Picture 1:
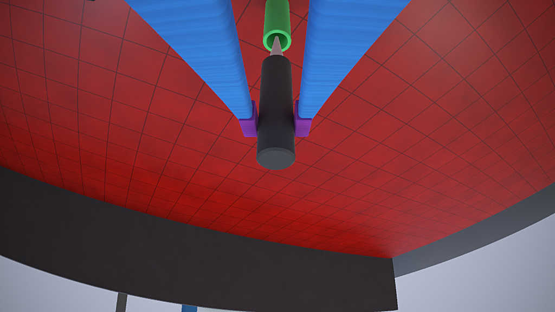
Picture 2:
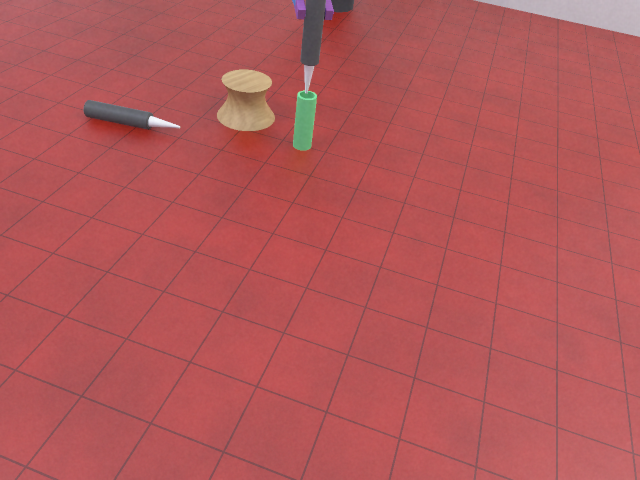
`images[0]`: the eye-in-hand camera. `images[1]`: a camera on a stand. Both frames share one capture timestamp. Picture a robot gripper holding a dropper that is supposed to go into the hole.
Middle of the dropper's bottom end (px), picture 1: (276, 37)
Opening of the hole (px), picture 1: (277, 41)
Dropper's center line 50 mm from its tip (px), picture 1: (276, 86)
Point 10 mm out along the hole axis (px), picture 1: (277, 49)
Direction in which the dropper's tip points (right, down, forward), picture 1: [0.00, -0.83, 0.56]
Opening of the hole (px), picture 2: (307, 95)
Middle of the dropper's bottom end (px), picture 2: (306, 93)
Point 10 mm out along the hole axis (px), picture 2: (308, 85)
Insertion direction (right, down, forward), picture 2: [-0.11, 0.74, 0.66]
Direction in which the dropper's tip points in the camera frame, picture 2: [-0.11, 0.74, 0.66]
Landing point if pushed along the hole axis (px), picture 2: (306, 93)
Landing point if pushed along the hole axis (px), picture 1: (276, 37)

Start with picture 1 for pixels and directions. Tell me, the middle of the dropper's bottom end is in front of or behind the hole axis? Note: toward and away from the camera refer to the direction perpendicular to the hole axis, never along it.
In front

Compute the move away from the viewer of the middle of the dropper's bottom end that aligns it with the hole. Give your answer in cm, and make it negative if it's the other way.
0.37

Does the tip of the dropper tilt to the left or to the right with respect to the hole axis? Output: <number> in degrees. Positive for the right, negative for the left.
0
